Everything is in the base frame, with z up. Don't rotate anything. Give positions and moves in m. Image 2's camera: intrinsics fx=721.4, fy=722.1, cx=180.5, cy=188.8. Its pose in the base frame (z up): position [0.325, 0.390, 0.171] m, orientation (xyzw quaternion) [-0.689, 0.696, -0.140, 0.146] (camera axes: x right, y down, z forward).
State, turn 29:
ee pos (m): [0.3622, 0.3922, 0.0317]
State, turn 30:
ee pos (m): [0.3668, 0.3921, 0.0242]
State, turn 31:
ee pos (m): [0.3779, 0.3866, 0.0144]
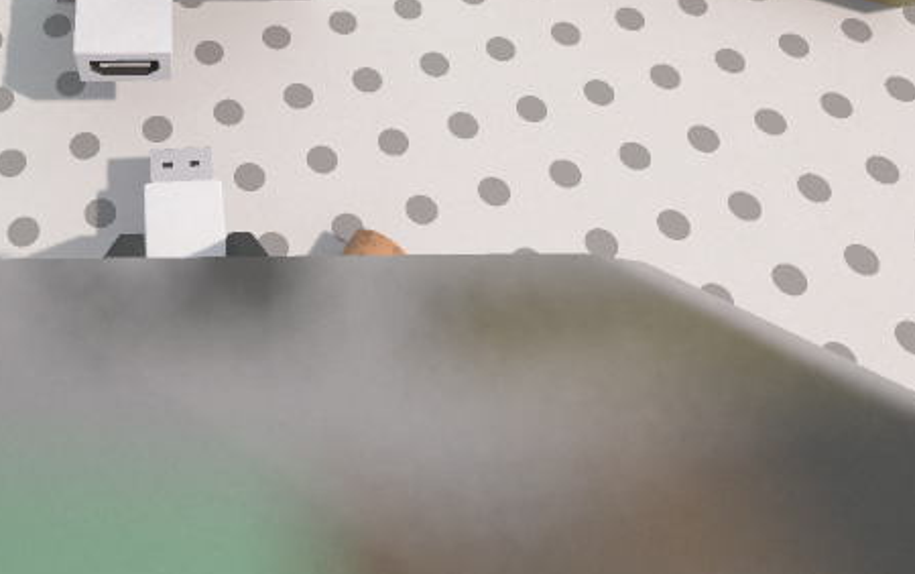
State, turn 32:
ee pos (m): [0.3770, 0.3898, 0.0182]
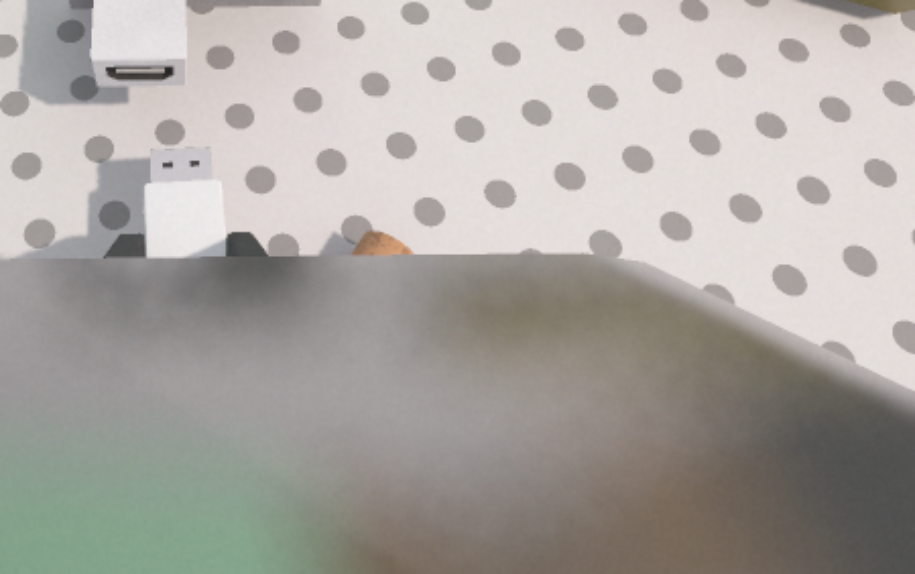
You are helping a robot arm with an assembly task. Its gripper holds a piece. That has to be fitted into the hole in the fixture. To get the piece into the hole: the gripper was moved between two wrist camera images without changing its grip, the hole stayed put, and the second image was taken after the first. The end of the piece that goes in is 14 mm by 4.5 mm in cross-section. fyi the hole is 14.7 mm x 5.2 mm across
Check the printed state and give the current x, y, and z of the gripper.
[0.3770, 0.3898, 0.0182]
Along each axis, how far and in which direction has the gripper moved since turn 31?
[-0.0009, 0.0032, 0.0038]
